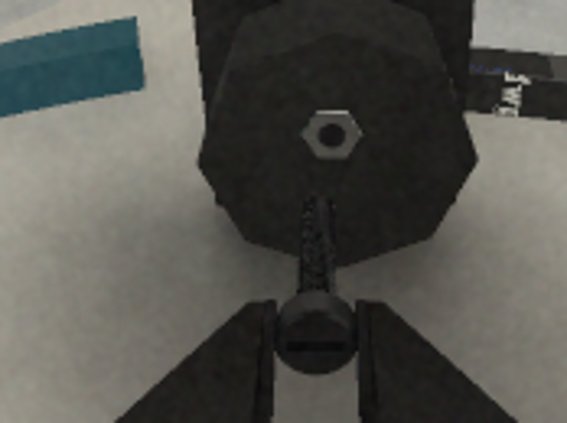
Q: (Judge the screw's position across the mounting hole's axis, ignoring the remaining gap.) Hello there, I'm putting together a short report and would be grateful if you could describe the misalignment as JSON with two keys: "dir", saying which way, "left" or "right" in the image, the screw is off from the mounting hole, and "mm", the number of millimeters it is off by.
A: {"dir": "left", "mm": 2.5}

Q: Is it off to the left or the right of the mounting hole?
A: left

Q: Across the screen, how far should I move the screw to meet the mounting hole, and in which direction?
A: 2.5 mm to the right

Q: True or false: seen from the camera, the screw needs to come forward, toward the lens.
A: False

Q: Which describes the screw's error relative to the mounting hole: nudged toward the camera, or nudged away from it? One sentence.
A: It's nudged toward the camera.

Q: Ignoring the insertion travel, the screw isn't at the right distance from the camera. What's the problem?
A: It's too close to the camera.

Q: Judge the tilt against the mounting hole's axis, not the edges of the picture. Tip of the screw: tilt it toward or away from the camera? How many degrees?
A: Toward, 8°

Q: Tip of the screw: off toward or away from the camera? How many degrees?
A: Away, 8°

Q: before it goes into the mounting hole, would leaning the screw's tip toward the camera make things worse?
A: no
